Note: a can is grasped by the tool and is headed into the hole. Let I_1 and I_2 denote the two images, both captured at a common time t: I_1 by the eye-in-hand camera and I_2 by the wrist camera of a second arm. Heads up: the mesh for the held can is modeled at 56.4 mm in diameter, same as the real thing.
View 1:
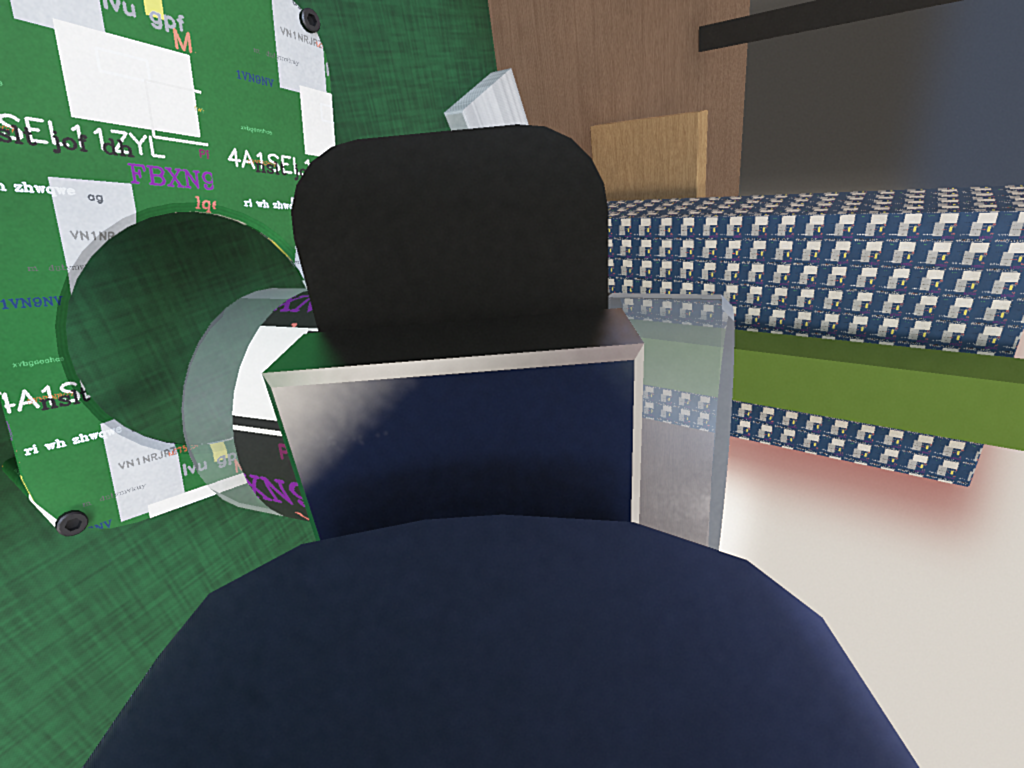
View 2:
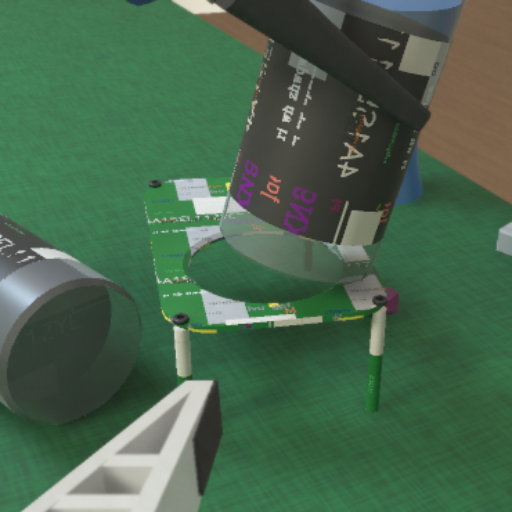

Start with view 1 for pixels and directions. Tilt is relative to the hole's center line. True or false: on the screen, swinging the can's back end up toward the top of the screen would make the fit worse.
True

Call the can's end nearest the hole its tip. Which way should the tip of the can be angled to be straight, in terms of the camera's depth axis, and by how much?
Away from the camera, 14°

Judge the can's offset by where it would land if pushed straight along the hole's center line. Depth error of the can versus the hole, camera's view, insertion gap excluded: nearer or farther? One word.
farther

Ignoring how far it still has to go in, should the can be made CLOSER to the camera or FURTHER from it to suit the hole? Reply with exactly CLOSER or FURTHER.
CLOSER

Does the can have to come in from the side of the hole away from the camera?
Yes

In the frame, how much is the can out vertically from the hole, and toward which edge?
12 mm, toward the bottom edge
